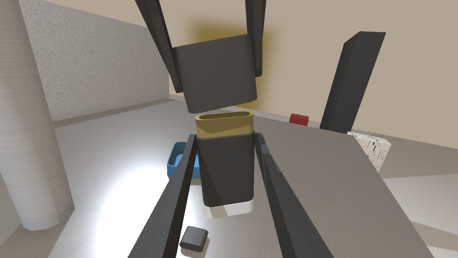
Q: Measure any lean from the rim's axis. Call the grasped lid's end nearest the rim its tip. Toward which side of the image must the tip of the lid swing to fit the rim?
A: Left
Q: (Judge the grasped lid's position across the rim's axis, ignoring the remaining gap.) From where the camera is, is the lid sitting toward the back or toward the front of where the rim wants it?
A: front
